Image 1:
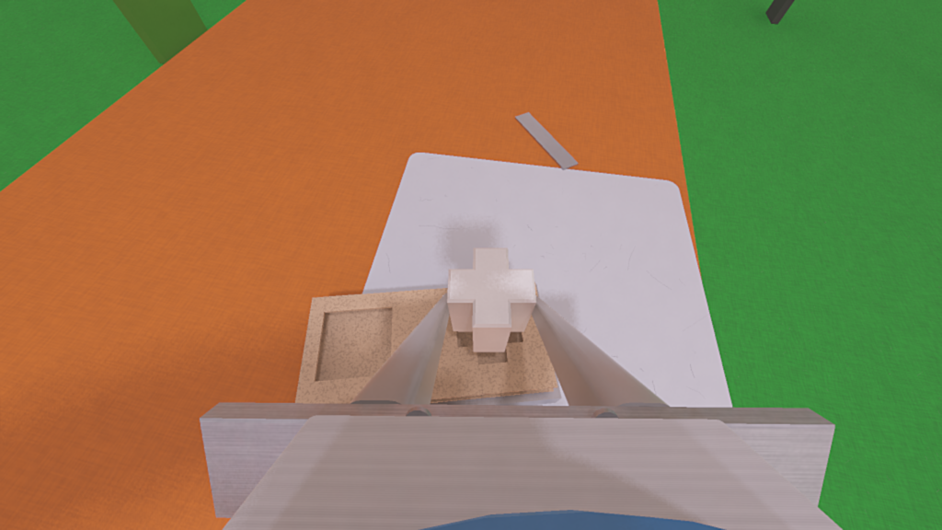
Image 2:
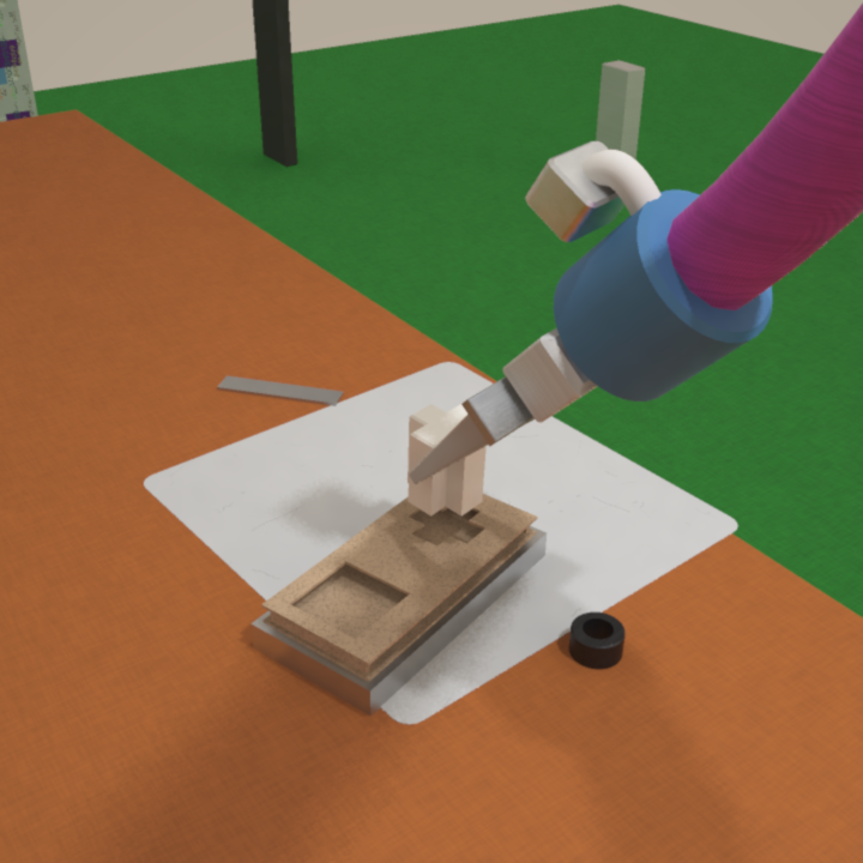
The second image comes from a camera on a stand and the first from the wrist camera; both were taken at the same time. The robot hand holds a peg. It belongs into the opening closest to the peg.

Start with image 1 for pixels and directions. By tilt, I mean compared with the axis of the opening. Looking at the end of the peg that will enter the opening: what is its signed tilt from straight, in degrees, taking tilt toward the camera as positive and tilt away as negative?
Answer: -4°
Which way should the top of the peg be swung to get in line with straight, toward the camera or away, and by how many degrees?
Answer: Away from the camera, 4°
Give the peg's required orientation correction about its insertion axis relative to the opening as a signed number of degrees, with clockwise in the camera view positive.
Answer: -6°
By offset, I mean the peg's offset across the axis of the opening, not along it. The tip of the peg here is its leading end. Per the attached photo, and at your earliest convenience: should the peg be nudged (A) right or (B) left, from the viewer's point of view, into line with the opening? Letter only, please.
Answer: A
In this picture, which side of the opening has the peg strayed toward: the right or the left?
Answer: It has strayed toward the left.
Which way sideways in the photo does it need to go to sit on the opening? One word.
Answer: right
